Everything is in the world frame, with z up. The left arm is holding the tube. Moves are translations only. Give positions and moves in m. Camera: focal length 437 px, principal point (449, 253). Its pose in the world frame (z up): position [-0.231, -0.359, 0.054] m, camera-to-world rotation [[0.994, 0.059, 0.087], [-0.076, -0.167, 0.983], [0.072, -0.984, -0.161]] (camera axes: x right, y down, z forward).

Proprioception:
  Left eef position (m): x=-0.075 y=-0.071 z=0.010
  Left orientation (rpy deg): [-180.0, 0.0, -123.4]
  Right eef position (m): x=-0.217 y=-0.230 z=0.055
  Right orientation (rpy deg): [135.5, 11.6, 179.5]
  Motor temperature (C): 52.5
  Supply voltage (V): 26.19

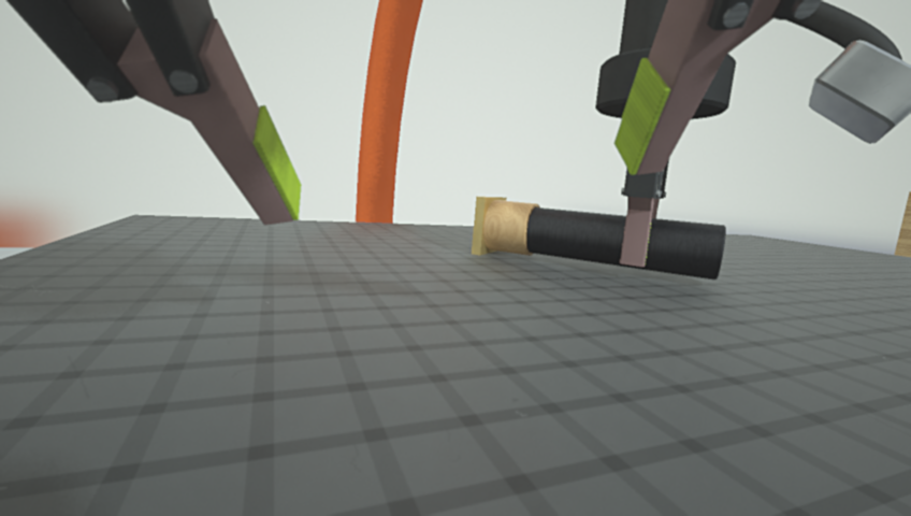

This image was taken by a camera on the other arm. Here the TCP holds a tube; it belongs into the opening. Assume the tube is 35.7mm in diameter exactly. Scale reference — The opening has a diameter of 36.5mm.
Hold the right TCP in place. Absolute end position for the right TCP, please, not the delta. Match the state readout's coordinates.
x=-0.217 y=-0.230 z=0.055
